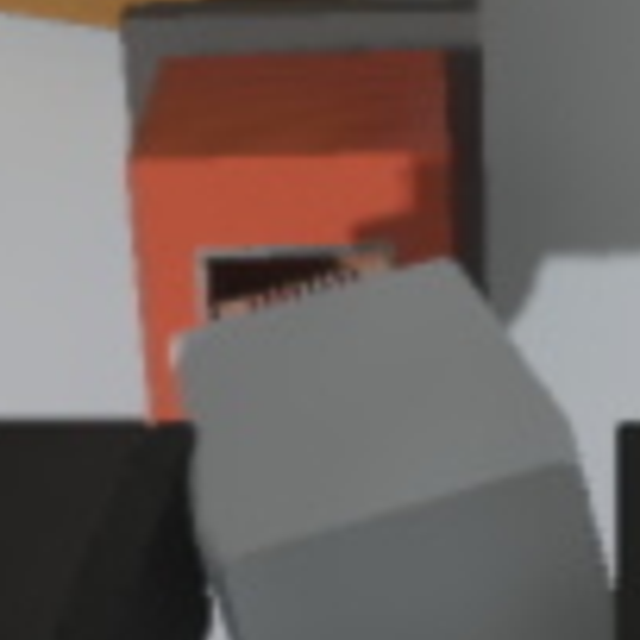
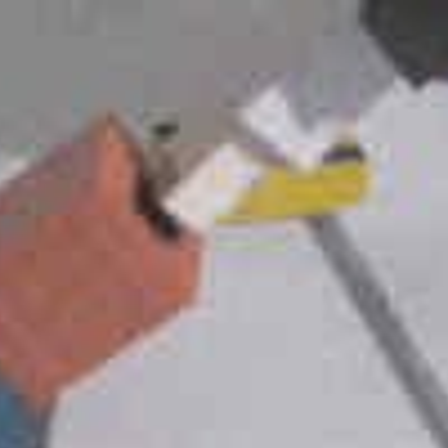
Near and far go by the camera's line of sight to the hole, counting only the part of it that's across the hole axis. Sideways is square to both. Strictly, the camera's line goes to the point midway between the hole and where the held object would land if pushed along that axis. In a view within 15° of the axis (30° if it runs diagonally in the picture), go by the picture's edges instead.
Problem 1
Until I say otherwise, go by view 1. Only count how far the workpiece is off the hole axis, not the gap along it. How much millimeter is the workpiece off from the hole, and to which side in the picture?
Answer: 1.4 mm to the right
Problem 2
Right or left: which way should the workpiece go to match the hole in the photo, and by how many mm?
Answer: Left, 1.4 mm
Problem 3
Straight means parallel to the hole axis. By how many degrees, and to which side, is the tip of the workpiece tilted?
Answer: 7° to the left
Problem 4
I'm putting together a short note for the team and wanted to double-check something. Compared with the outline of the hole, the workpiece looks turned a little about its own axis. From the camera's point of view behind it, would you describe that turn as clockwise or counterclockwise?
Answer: Counterclockwise
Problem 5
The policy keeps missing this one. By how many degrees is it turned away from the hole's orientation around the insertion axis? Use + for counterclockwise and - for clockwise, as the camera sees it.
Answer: 12°
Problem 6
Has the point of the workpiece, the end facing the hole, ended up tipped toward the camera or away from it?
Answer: Away from it
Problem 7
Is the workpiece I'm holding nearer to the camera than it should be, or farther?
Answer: It's farther than it should be.
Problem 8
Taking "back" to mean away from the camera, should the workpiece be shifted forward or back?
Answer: forward
